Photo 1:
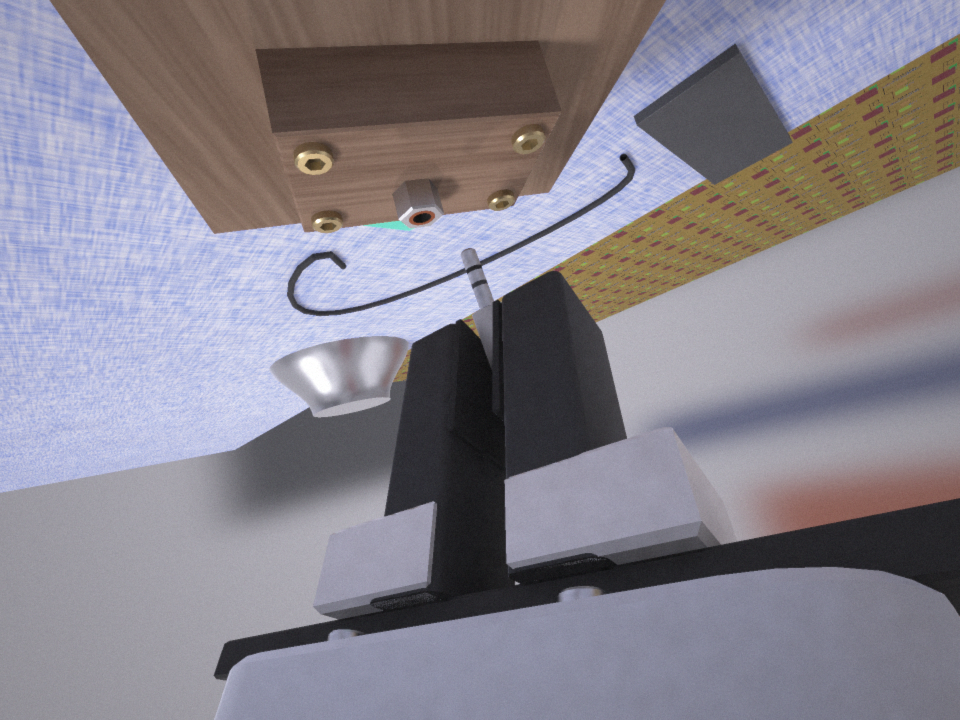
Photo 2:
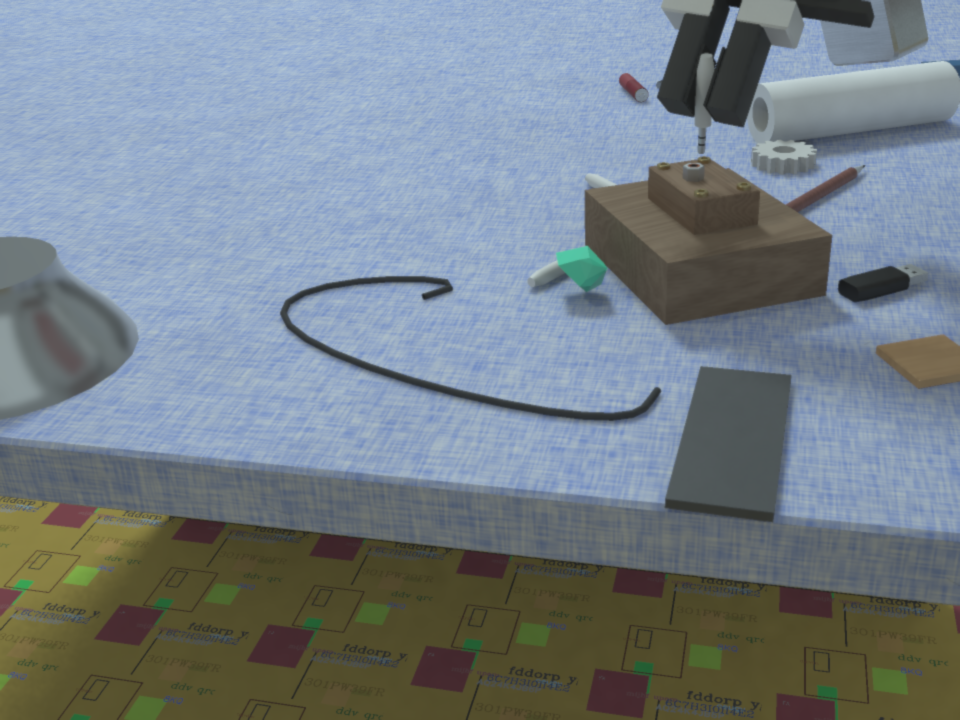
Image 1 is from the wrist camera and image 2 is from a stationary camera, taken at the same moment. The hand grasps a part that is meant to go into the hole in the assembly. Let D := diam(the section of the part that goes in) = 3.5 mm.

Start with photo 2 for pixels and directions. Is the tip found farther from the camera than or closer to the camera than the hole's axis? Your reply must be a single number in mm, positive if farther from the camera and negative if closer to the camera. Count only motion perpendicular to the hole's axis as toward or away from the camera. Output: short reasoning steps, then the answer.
Photo 2: tip at (701, 153), hole at (693, 165)
Photo 1: tip at (467, 250), hole at (422, 218)
Let g be the gap along the axis, d the offset away from photo 2's camera, and s the offset to the right in photo 2
s ≈ 3.1 mm
In photo 2 it looks 5.8 mm out along the axis: 0.95 g + 0.33 d = 5.8
In photo 1 it looks 7.7 mm across the axis (right is positive): -0.78 d + 0.63 s = 7.7
Solving: g = 8.7 mm, d = -7.4 mm
So: -7.4
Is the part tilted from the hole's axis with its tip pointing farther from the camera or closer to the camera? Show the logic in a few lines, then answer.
If it were straight, the part would be seen about 72° from end-on
It's seen about 66° from end-on
Its rear end leans 72 - 66 = 6° closer to the camera, so its tip points farther from the camera
So: farther
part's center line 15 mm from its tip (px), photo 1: (490, 314)
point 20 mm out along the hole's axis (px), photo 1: (444, 304)
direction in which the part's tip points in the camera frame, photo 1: [-0.34, -0.94, 0.11]
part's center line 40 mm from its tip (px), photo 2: (705, 69)
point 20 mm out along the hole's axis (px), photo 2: (695, 124)
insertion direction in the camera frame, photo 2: [0.05, 0.88, 0.47]
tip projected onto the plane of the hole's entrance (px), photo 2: (700, 171)
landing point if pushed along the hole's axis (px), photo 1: (457, 214)
